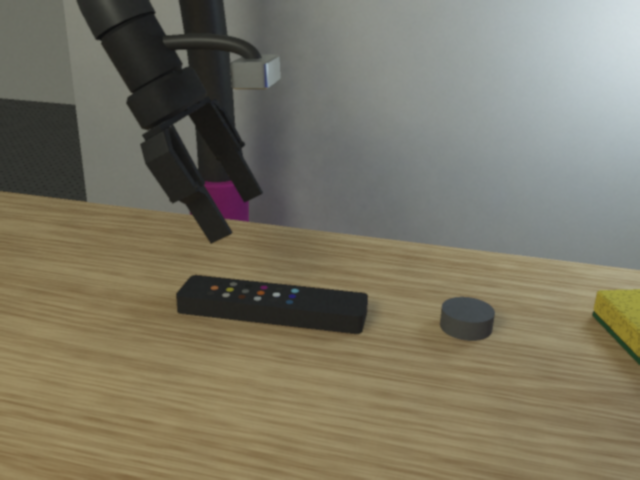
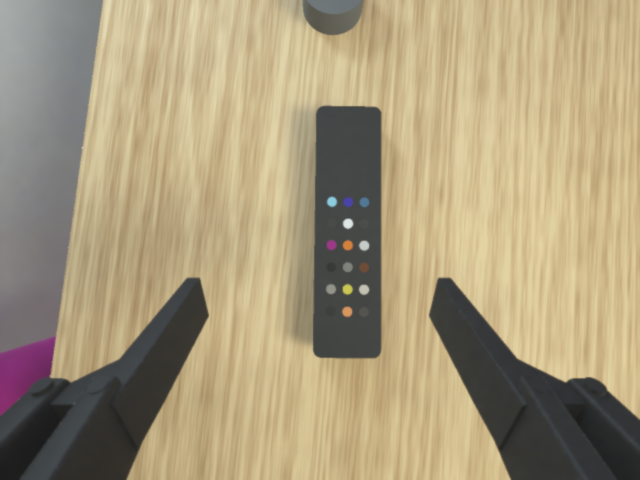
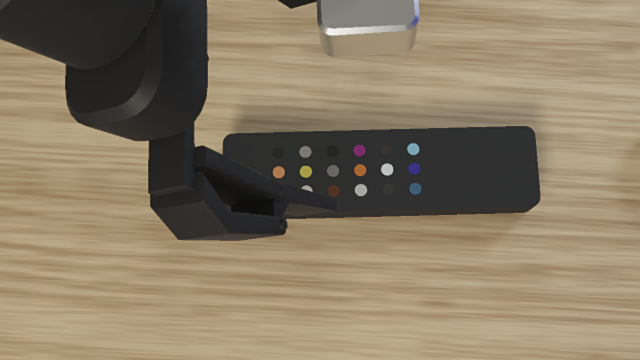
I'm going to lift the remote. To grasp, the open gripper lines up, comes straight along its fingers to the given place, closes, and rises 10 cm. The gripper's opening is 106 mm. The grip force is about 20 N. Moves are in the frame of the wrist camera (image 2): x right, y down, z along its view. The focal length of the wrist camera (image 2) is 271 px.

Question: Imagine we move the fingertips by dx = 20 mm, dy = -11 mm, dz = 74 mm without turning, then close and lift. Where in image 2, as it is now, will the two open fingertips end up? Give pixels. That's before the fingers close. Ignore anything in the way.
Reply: (274, 261) and (417, 261)

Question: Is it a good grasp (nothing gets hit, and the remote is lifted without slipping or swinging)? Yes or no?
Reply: Yes
